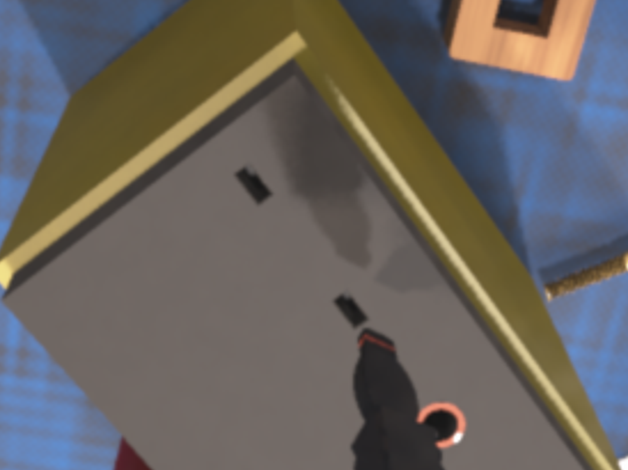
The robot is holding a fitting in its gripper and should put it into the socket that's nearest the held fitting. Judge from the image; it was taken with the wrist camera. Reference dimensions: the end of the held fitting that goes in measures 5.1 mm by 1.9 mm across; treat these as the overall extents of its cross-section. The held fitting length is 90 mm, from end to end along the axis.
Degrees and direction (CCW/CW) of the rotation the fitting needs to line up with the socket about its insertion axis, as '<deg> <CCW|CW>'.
27 CW

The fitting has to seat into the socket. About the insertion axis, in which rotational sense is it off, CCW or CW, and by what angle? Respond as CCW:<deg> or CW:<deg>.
CCW:27

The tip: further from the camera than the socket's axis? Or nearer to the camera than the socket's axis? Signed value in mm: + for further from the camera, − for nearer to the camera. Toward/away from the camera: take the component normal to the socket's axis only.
-1.8

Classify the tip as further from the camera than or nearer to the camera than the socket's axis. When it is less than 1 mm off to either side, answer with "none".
nearer

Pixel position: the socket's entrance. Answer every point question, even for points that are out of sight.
(350, 310)

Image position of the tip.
(374, 334)

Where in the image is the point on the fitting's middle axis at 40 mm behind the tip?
(397, 461)

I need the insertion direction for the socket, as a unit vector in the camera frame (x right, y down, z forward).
[0.00, -0.49, 0.87]

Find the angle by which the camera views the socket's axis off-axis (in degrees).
22°

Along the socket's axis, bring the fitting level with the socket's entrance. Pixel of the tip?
(367, 296)

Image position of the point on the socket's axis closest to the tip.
(356, 349)
